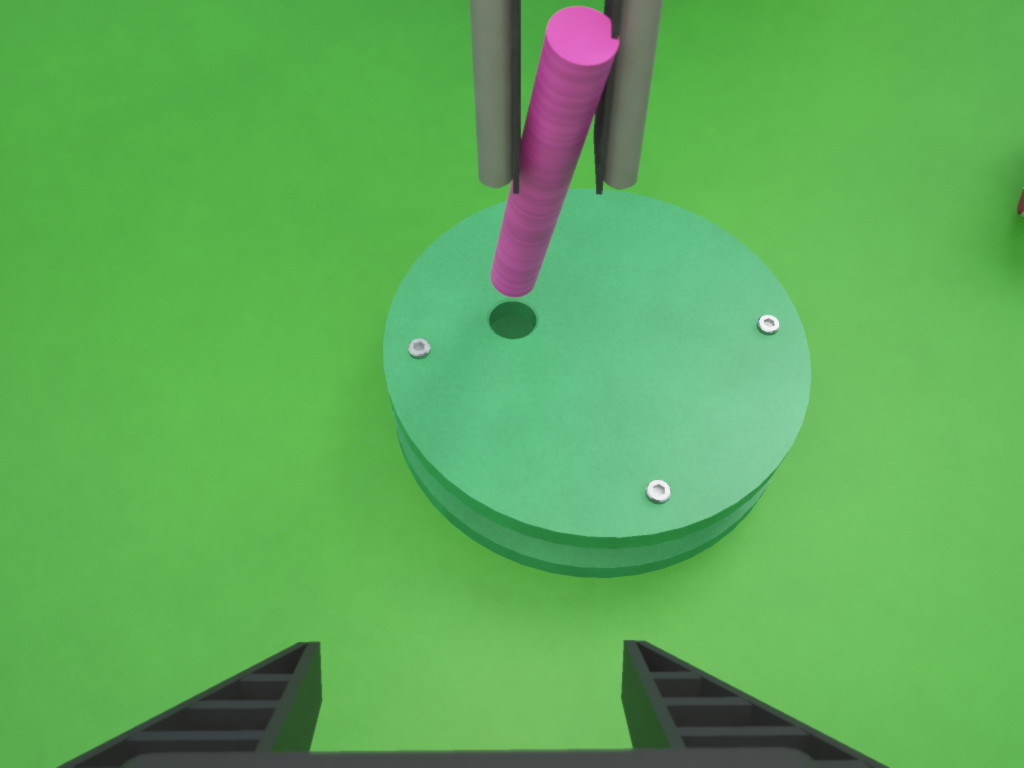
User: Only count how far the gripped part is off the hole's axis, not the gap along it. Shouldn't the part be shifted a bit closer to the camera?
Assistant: Yes
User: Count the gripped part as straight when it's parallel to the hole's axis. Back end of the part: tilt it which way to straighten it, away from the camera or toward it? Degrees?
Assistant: Away from the camera, 13°
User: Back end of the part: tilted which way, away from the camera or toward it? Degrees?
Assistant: Toward the camera, 13°
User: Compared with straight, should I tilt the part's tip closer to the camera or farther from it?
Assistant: Closer to the camera.
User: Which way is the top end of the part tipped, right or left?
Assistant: It's tipped right.
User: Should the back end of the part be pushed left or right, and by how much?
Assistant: Left, 7°
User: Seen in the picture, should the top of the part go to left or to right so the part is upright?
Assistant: left
